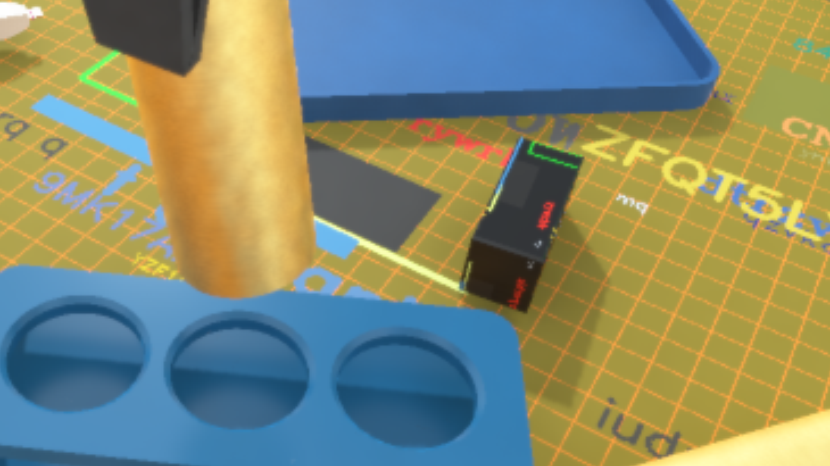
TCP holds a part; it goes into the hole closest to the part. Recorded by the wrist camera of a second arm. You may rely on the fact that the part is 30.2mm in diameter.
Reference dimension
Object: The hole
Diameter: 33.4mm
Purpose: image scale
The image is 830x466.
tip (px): [245, 248]
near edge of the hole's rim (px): [237, 426]
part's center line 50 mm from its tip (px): [208, 42]
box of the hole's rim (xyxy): [170, 315, 309, 426]
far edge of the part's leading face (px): [248, 203]
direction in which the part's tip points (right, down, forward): [0.14, 0.76, 0.64]
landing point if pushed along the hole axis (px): [239, 367]
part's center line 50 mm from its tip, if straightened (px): [255, 49]
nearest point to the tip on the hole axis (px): [245, 248]
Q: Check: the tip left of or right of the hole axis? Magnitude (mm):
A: 0 mm
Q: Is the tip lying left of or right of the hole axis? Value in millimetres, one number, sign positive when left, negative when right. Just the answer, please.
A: 0
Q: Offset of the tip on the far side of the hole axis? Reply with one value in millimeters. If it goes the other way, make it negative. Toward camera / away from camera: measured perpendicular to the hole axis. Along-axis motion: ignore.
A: 0
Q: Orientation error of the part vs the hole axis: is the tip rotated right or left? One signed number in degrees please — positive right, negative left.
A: 10
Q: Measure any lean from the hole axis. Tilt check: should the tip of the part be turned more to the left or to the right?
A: left
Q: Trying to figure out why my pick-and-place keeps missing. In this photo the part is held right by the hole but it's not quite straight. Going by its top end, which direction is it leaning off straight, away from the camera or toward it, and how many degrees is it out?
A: Away from the camera, 3°
